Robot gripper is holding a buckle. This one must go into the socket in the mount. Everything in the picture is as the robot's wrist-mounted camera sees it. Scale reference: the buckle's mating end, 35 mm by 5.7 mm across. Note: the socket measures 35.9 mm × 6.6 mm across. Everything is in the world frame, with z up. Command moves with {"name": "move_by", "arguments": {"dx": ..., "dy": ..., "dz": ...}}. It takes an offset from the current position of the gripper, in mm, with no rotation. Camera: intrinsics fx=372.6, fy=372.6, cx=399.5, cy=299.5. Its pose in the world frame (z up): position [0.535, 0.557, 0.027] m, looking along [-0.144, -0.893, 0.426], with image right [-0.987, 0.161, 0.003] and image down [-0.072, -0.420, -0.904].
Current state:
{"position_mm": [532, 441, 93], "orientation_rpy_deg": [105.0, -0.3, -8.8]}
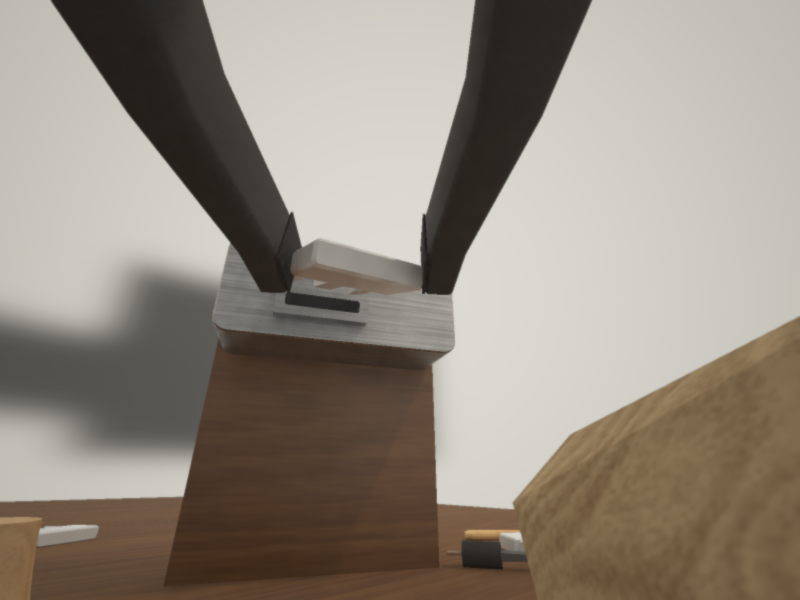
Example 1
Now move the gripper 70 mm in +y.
{"name": "move_by", "arguments": {"dx": 0, "dy": 70, "dz": 0}}

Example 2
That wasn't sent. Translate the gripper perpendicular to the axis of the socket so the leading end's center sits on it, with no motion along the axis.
{"name": "move_by", "arguments": {"dx": -4, "dy": -1, "dz": 5}}

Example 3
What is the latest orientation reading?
[105.0, -0.3, -8.8]
